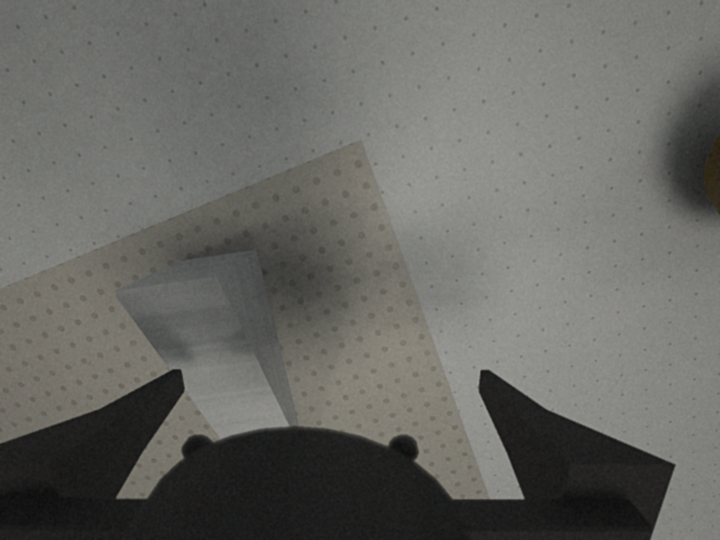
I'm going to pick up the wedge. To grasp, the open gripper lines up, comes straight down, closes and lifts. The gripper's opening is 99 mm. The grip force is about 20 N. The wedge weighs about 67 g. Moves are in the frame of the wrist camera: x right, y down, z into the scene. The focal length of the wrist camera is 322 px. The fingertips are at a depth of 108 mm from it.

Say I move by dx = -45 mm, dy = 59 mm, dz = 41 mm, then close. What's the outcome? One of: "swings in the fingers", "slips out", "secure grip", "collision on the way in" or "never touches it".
never touches it

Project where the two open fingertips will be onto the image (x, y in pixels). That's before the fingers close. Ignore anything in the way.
(134, 477) and (349, 477)

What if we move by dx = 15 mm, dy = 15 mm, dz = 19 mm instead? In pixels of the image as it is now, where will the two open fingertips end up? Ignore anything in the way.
(247, 402) and (498, 402)

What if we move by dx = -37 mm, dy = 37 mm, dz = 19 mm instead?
(116, 458) and (368, 458)

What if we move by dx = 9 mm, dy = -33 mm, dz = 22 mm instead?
(236, 279) and (481, 279)

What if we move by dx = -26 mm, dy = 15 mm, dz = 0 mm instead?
(105, 425) and (400, 426)

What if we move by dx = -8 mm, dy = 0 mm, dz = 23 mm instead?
(194, 360) and (438, 360)
